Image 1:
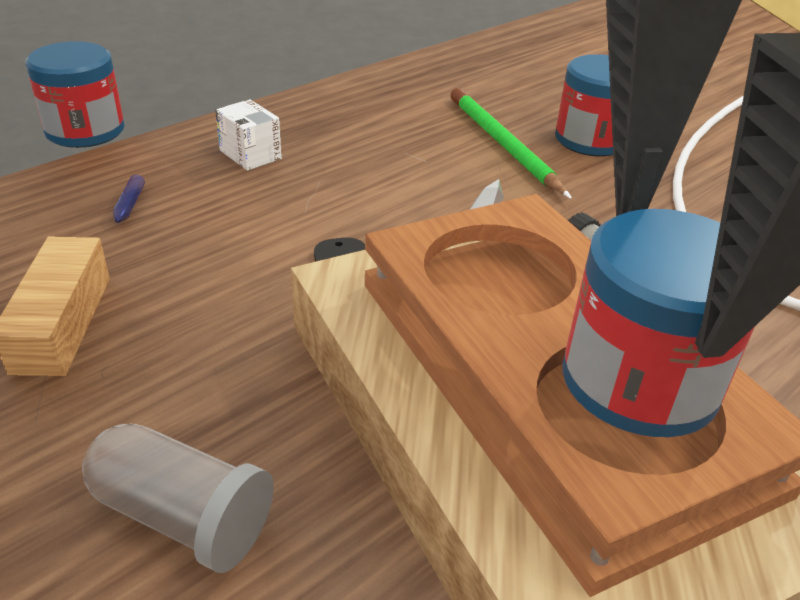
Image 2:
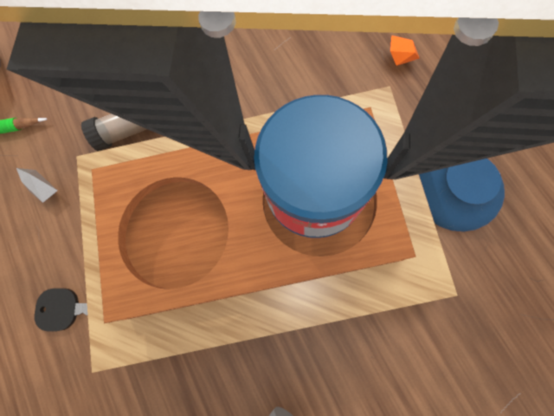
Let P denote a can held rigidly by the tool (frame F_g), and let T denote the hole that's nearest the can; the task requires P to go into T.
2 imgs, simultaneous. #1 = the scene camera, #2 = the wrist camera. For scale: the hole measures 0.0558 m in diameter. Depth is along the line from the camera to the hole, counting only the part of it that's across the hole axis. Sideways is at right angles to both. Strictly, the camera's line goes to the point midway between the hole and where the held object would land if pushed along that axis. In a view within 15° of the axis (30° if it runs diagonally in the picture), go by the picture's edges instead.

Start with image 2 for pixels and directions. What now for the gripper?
It's lined up and straight, so push it straight in.
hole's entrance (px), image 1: (629, 400)
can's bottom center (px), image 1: (639, 383)
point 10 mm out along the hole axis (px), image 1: (637, 376)
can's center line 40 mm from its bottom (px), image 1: (673, 276)
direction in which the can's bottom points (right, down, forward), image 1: [-0.04, 0.78, 0.62]
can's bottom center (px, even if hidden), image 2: (315, 190)
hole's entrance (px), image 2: (319, 199)
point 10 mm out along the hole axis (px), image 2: (320, 193)
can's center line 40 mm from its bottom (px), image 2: (319, 160)
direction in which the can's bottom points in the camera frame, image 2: [0.07, 0.23, 0.97]
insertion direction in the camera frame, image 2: [0.07, 0.23, 0.97]
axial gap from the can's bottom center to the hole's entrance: 4.7 mm
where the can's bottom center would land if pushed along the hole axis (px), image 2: (314, 193)
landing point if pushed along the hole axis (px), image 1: (635, 394)
